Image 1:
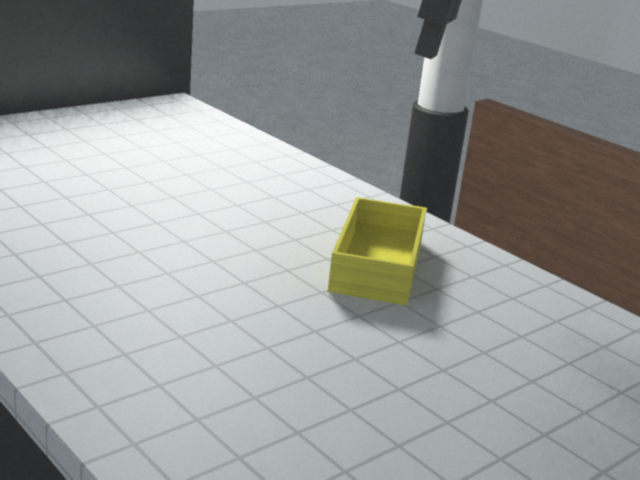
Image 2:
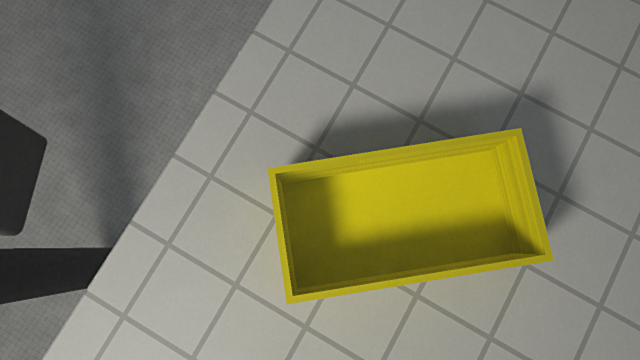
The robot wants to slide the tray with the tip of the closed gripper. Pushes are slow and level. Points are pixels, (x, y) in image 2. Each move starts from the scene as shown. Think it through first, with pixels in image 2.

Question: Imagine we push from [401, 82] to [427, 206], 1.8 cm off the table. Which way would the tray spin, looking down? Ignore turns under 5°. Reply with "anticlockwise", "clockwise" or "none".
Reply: Center of mass: [399, 216]
Looking along the push, its line passes 1.9 cm left of the center of mass.
Pushing on the left turns it clockwise.
Answer: clockwise

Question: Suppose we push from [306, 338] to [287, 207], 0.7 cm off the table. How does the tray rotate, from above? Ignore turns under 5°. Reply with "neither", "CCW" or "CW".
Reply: Center of mass: [399, 216]
Looking along the push, its line passes 7.1 cm left of the center of mass.
Pushing on the left turns it clockwise.
Answer: CW

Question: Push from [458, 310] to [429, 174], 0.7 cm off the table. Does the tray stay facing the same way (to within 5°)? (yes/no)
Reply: Center of mass: [399, 216]
Looking along the push, its line passes 2.8 cm right of the center of mass.
Pushing on the right turns it counterclockwise.
Answer: no

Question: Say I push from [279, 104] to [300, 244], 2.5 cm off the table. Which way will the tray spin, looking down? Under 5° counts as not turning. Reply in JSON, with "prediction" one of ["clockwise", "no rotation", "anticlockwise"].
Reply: Center of mass: [399, 216]
Looking along the push, its line passes 6.5 cm right of the center of mass.
Pushing on the right turns it counterclockwise.
Answer: {"prediction": "anticlockwise"}

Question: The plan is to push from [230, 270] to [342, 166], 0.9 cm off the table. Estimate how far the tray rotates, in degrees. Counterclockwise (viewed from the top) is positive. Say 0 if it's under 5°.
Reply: Center of mass: [399, 216]
Looking along the push, its line passes 5.0 cm left of the center of mass.
Pushing on the left turns it clockwise.
Answer: -32

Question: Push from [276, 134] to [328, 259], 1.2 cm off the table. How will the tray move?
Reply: Center of mass: [399, 216]
Looking along the push, its line passes 5.2 cm right of the center of mass.
Pushing on the right turns it counterclockwise.
Answer: It slides, and turns counterclockwise by about 35° (seen from above).
